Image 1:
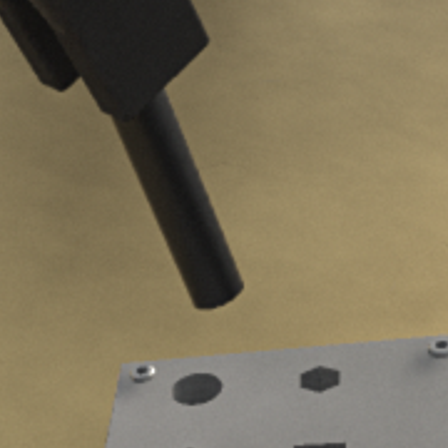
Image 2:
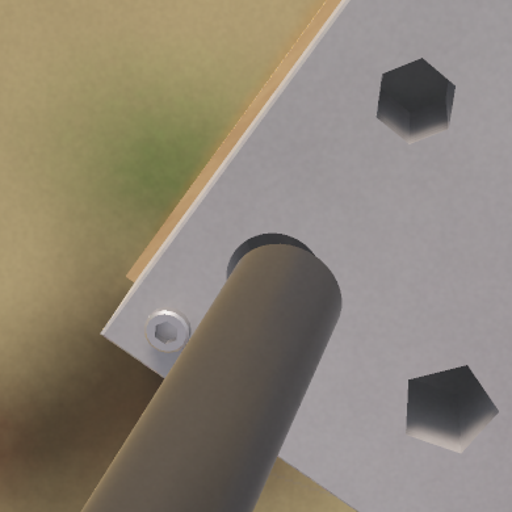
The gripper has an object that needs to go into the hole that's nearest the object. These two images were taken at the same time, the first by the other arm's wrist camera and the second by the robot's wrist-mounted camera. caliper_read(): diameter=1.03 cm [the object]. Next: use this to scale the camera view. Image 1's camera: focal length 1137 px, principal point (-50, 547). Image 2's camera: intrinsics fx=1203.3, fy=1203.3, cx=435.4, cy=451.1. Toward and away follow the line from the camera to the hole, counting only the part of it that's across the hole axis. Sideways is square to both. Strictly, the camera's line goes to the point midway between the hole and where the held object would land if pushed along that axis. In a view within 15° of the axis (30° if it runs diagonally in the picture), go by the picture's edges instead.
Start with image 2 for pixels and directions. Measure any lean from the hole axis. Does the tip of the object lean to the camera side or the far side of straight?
It leans to the camera side, by 12°.
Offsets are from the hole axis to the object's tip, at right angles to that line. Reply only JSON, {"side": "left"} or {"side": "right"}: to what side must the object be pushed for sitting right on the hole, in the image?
{"side": "left"}
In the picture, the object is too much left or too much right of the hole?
Too much right
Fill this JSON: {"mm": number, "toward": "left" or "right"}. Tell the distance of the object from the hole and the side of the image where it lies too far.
{"mm": 1.5, "toward": "right"}
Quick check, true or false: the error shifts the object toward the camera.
True
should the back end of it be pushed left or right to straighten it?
right
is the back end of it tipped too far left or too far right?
left
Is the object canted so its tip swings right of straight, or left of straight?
Right
